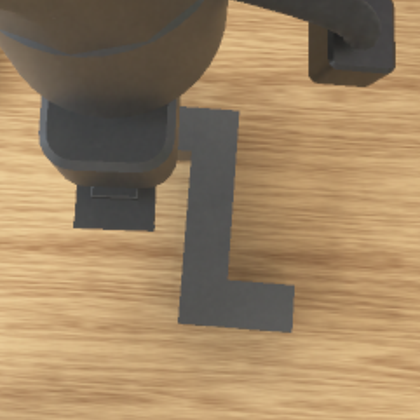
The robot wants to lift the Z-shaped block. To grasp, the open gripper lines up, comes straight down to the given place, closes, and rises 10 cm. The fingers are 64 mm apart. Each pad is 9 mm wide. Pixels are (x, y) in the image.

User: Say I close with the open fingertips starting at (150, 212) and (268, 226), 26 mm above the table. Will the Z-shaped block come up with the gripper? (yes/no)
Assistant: yes
